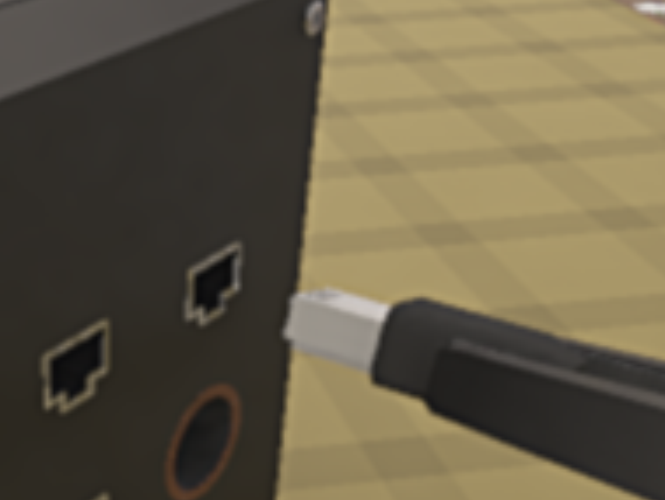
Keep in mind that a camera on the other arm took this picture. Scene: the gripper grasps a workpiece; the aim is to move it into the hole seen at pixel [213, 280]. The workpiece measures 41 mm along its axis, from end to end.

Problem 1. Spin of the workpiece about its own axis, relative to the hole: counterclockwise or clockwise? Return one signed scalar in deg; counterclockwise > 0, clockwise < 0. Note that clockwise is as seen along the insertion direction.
-17
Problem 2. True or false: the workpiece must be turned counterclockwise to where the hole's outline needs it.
True
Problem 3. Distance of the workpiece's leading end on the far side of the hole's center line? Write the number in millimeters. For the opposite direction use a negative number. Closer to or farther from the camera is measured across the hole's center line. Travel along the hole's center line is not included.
14
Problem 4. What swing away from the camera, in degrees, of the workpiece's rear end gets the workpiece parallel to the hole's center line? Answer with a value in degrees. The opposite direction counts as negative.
-2
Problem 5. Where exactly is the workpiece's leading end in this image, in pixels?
[305, 311]
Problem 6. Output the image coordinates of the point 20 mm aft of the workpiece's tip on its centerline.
[426, 349]
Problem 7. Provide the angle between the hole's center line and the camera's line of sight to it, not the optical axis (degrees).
60 degrees
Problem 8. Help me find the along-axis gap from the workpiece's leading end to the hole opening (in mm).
9 mm
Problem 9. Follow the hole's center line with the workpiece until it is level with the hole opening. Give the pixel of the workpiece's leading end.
[254, 294]
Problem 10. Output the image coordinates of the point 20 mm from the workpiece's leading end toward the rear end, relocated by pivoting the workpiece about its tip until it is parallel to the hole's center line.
[423, 351]
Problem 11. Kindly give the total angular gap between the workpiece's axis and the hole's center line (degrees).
2 degrees
